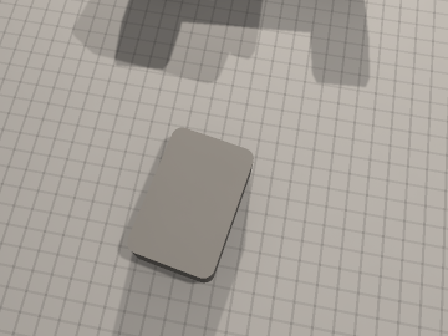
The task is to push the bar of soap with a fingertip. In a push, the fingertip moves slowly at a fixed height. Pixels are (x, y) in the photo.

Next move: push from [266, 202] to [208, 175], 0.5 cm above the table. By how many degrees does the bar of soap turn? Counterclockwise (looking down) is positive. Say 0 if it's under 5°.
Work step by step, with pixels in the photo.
In the photo, it goes mostly left.
The center of mass is at [193, 203].
The push's line passes above the center of mass.
Pushing left, above the center of mass, turns it counterclockwise.
Answer: 32
